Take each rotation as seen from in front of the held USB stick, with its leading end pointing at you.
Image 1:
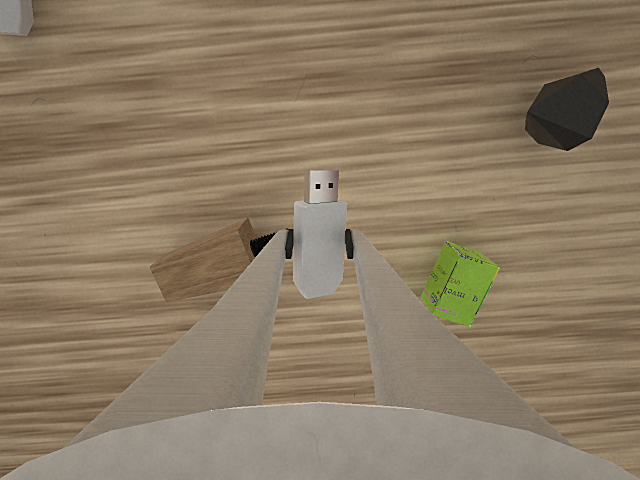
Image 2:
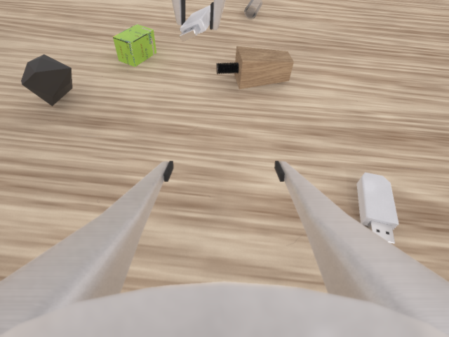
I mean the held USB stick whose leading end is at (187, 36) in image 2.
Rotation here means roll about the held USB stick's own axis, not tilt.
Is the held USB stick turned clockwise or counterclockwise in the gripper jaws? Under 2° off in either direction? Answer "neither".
Counterclockwise

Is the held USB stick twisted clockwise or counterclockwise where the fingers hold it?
Counterclockwise
